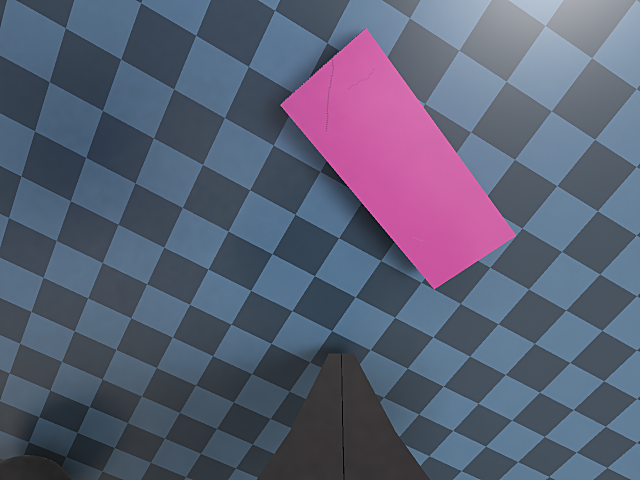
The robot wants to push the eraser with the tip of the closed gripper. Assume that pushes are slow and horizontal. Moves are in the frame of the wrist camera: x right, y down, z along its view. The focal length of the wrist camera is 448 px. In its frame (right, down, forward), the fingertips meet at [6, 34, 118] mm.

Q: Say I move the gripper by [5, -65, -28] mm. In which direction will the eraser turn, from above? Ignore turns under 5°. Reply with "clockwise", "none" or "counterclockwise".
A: clockwise
